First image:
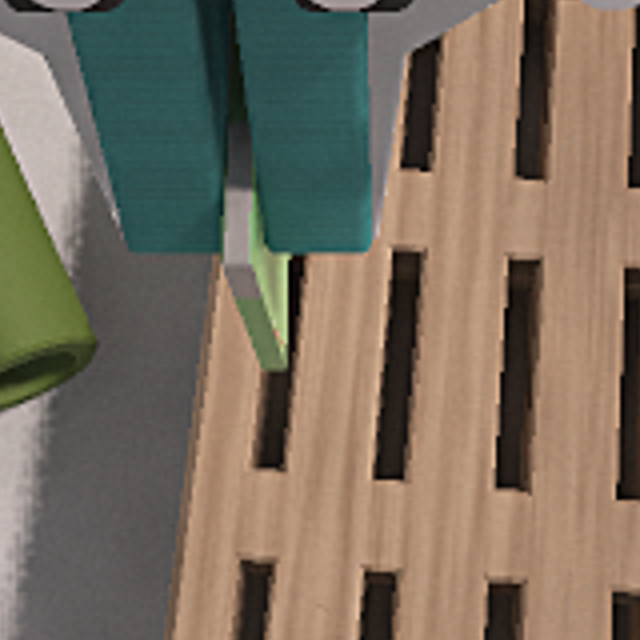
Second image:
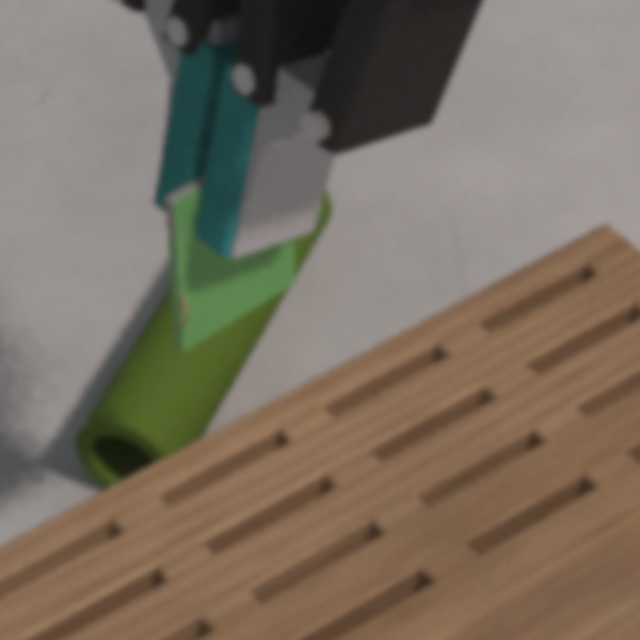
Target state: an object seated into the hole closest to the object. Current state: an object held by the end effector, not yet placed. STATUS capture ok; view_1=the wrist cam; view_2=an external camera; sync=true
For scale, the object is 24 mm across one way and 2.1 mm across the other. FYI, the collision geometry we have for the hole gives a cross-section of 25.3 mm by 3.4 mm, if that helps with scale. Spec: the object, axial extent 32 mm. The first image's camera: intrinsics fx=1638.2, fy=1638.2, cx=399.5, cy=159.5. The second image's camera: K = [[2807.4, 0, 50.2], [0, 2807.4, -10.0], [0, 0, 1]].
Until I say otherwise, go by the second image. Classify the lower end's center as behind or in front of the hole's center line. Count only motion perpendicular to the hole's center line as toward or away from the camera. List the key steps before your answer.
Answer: The second image: lower end at (235, 314), hole at (224, 466)
The first image: lower end at (277, 234), hole at (278, 351)
Let g be the gap along the axis, d the offset away from the second image's camera, and s the offset to the right in the second image
s ≈ 2.8 mm
In the second image it looks 24.2 mm out along the axis: 0.68 g + 0.73 d = 24.2
In the first image it looks 2.8 mm across the axis (right is positive): -0.55 d + 0.83 s = 2.8
Solving: g = 36.5 mm, d = -0.9 mm
Answer: in front
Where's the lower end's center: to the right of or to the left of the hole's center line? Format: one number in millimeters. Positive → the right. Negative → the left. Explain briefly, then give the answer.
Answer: Lower end at (235, 314), hole at (224, 466)
Gap along the axis ≈ 36.3 mm
Pushed straight in, it lands at (241, 469)
Its miss has a component of 16.3 px to the right
Scale that way ≈ 5.88 px/mm
Offset = 16.3 / 5.88 = 2.8 mm
Answer: 2.8
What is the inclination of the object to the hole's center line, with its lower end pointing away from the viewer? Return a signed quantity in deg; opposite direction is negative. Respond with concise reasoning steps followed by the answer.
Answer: If it were straight, the object would be seen about 46° from end-on
It's seen about 46° from end-on
Its top leans 46 - 46 = 0°
Answer: 0
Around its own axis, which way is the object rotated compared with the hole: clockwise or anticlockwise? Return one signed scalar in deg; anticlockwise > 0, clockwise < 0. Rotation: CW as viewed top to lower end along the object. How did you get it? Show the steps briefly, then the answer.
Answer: Across its lower end, its midline runs from (179, 349) to (291, 280)
Matched to the hole, that would run from (175, 346) to (295, 283)
So it's rolled about 5° anticlockwise
Answer: 5
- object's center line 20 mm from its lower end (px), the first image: (257, 156)
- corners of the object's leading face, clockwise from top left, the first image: (269, 107), (292, 107), (286, 369), (261, 369)
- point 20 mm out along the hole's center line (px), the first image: (264, 302)
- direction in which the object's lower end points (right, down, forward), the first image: [0.01, 0.34, 0.94]
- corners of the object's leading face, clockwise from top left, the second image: (174, 346), (287, 277), (295, 283), (183, 353)
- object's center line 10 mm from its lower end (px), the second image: (233, 269)
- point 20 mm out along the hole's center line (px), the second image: (221, 382)
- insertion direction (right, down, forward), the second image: [0.06, 0.80, 0.60]
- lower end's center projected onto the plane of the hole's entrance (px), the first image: (301, 336)
